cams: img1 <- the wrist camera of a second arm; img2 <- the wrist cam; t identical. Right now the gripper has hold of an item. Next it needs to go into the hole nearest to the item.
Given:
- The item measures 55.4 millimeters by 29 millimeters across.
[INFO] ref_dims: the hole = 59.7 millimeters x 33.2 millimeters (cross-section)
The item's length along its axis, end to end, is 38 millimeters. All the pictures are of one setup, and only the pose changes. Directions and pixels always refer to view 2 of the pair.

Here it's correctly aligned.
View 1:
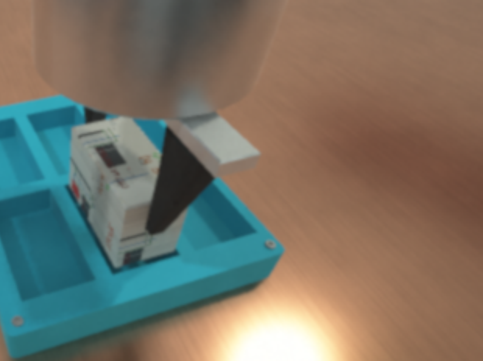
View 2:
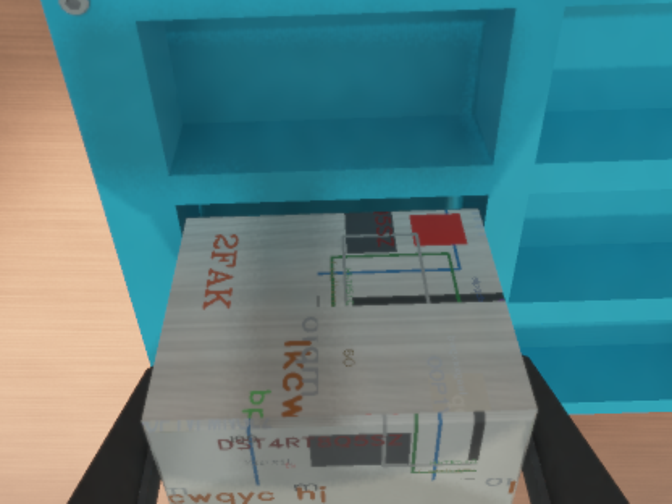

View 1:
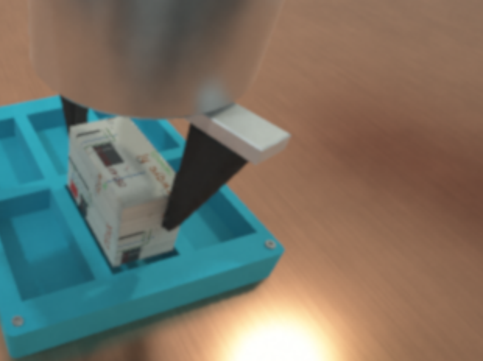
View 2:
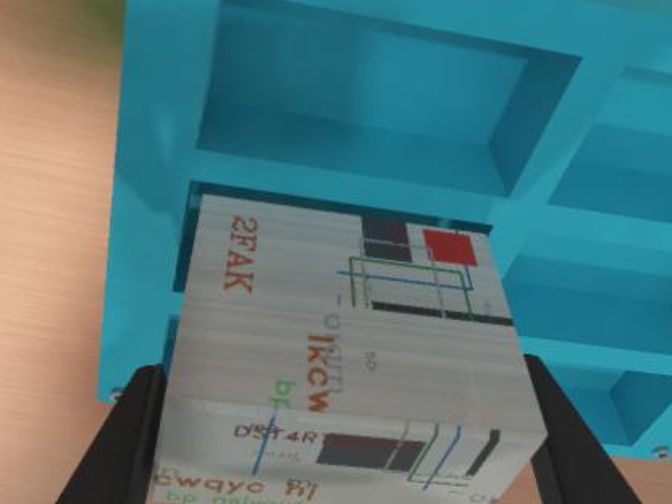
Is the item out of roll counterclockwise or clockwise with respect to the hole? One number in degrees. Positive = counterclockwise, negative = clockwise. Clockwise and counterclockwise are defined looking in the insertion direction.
0

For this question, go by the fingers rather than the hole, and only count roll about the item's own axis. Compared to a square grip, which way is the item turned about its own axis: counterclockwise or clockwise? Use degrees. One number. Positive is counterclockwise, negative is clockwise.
-15

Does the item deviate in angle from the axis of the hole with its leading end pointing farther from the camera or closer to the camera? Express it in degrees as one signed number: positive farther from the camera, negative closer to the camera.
0
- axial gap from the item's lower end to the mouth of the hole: 0.3 mm

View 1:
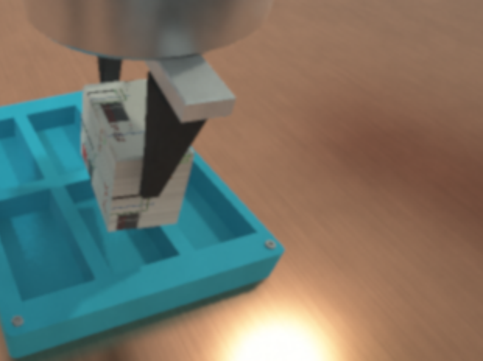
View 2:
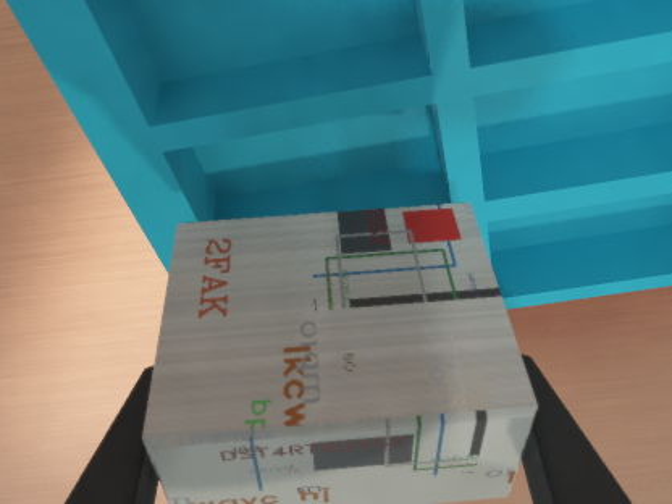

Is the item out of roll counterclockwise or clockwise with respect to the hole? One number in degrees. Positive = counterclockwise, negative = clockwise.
-11

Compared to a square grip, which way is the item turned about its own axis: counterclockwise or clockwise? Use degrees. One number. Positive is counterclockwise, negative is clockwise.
0

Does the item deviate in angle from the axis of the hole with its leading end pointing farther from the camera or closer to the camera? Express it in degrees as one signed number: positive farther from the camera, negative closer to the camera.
+1
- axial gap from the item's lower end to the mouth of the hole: 19.0 mm
